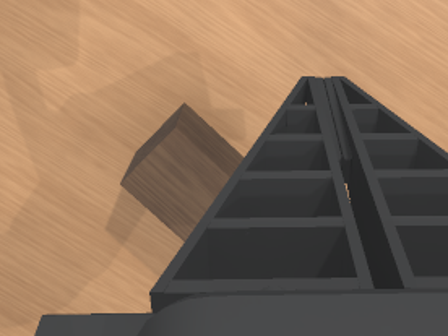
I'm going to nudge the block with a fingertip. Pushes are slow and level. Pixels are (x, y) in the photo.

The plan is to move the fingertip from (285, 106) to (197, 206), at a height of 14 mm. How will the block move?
It slides, and turns clockwise by about 60° (seen from above).
